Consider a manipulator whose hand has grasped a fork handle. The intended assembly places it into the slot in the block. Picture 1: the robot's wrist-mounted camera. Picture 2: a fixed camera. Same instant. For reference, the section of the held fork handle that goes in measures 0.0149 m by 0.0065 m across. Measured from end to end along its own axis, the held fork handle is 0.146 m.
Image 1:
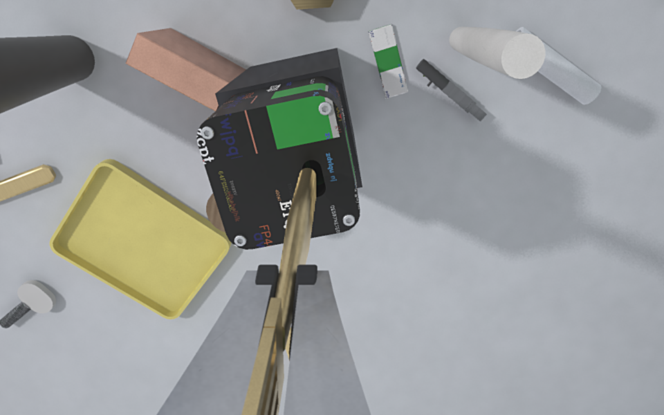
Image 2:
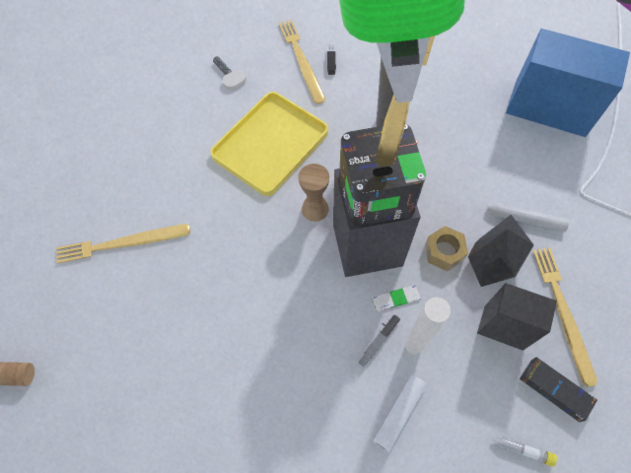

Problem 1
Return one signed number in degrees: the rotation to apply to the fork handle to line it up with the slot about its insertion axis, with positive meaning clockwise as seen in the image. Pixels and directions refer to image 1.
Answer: -12

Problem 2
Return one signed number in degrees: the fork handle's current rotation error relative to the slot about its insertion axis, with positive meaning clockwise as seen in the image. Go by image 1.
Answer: 12

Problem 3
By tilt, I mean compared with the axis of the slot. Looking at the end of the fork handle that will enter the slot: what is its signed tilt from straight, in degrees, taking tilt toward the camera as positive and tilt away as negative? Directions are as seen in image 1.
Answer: -3°

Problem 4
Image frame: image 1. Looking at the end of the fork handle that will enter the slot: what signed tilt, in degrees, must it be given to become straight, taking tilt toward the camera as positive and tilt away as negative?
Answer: 3°

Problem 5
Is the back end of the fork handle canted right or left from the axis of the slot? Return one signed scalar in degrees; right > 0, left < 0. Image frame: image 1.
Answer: -1

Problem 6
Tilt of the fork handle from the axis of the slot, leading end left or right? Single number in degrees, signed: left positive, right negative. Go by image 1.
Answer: -1
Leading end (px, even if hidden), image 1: (308, 183)
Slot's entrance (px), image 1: (314, 178)
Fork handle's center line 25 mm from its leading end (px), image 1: (304, 203)
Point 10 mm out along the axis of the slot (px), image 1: (313, 186)
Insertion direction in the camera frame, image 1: [0.00, -0.37, 0.93]
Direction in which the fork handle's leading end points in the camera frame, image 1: [0.01, -0.33, 0.94]
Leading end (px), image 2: (384, 164)
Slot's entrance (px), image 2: (382, 171)
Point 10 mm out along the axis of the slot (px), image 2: (383, 164)
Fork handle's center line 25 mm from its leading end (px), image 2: (389, 145)
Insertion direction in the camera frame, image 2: [0.02, 0.42, 0.91]
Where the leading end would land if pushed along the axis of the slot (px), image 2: (383, 169)
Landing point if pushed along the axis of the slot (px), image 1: (309, 177)

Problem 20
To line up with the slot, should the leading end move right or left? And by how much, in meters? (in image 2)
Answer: 0.000 m
